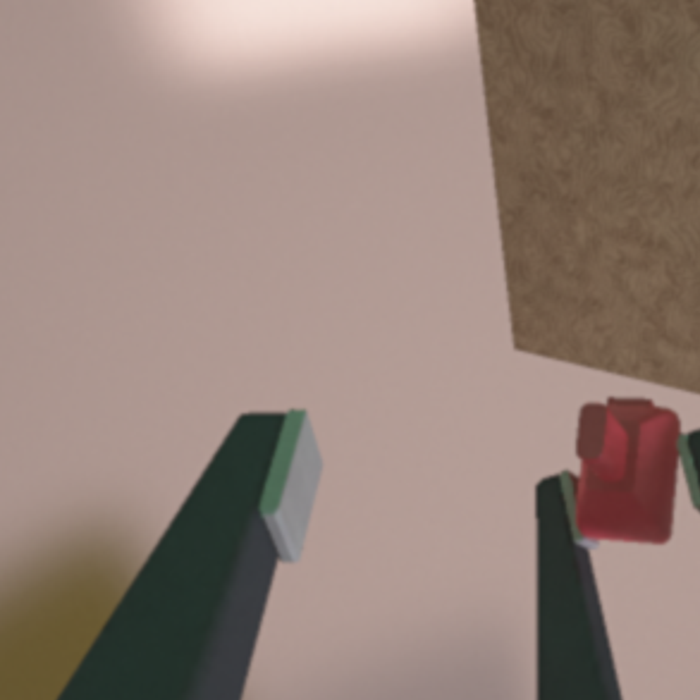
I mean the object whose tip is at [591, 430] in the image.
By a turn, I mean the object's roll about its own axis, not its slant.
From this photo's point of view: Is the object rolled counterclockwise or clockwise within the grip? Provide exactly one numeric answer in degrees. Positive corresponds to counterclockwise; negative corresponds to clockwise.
-20
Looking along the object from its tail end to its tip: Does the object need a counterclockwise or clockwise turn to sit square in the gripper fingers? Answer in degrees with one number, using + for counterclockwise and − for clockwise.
-20
